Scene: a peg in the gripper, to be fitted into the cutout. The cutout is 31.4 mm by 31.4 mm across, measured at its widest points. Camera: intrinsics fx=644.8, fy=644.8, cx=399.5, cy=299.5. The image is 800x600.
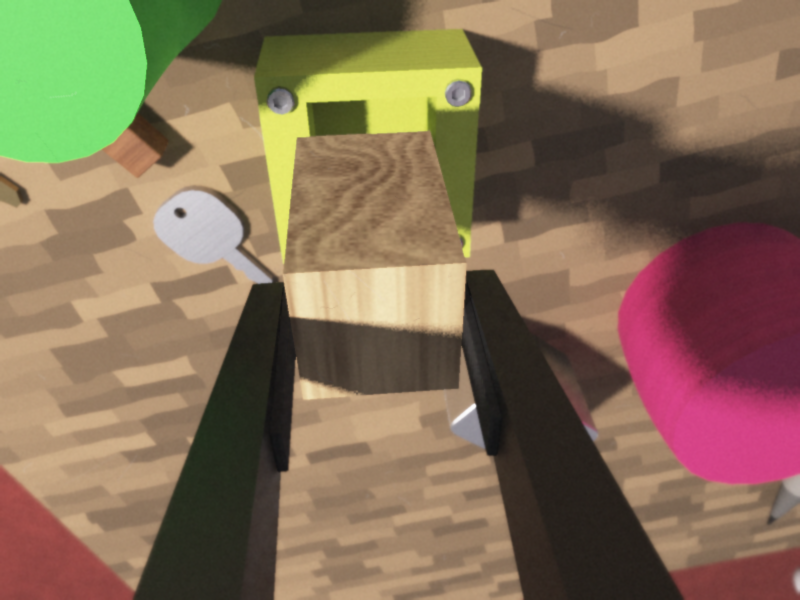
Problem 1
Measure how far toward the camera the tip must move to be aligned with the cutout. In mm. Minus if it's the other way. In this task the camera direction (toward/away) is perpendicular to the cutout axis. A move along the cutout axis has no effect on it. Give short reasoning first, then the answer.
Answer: Tip at [366, 192], cutout at [374, 159]
Gap along the axis ≈ 24.7 mm
Pushed straight in, it lands at [363, 143]
Its miss has a component of 16.8 px toward the camera
Scale that way ≈ 3.66 px/mm
Offset = 16.8 / 3.66 = 4.6 mm
Final answer: -4.6

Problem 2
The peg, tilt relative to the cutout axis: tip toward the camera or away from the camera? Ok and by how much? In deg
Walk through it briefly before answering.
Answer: Tip at [366, 192]
30 mm back along its center line: [373, 274]
If it were straight, that would be at [373, 274]
The difference has a component of 0.0 px toward the camera
At about 4.35 px/mm, that's 0.0 / 4.35 = 0.0 mm
Its tail end leans asin(0.0 / 30) = 0° that way
Final answer: 0 degrees

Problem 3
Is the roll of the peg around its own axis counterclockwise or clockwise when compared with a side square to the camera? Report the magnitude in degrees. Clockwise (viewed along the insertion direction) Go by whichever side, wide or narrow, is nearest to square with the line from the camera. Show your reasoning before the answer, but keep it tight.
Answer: Across its tip, its midline runs from [303, 196] to [429, 189]
Square to the camera, that would run from [304, 197] to [429, 188]
So it's rolled about 1° clockwise
Final answer: Clockwise, 1 degree

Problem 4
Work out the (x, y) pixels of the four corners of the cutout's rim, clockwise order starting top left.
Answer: [305, 102], [436, 96], [434, 209], [318, 215]

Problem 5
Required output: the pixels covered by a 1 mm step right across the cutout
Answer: 3.9

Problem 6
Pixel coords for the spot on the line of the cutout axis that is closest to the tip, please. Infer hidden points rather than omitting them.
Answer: [379, 209]
